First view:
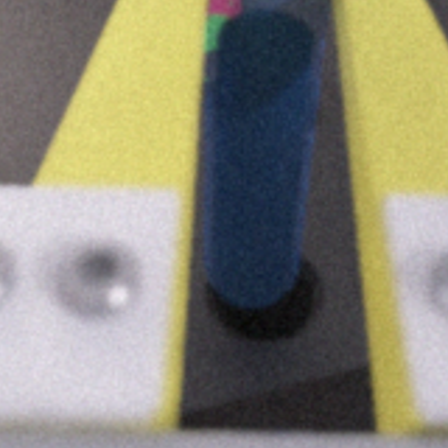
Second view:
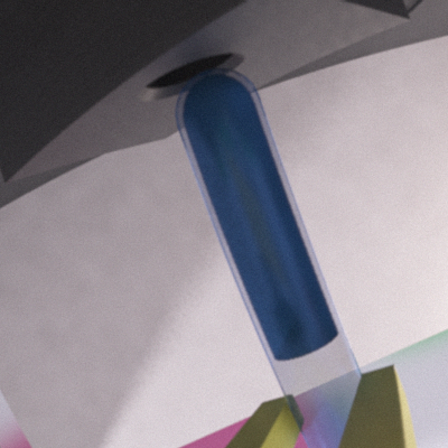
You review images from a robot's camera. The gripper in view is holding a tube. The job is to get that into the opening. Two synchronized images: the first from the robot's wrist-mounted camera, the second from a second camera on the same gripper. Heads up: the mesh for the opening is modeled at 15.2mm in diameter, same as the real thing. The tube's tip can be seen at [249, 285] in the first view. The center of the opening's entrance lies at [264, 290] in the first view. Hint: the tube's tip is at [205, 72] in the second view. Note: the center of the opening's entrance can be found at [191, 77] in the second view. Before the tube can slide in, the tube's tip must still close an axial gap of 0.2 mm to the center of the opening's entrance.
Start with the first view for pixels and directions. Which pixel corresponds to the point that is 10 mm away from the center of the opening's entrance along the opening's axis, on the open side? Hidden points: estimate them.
[267, 248]
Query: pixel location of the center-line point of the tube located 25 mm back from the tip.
[257, 172]
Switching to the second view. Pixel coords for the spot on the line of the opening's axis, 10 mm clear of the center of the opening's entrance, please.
[210, 133]
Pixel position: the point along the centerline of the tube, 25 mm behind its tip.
[255, 215]
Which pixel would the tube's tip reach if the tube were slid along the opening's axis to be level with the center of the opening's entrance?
[205, 72]
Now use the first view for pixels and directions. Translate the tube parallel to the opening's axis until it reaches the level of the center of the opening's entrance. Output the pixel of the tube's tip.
[249, 285]
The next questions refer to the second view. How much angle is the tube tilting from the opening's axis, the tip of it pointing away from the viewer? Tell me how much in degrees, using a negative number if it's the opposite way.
0
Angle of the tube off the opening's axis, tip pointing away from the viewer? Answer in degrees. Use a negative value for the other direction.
0
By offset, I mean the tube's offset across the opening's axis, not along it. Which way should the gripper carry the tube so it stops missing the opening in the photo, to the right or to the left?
It should carry it to the left.
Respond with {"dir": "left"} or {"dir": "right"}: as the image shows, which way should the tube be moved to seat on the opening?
{"dir": "left"}
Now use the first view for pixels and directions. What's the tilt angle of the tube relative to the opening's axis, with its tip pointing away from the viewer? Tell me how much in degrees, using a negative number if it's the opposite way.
0
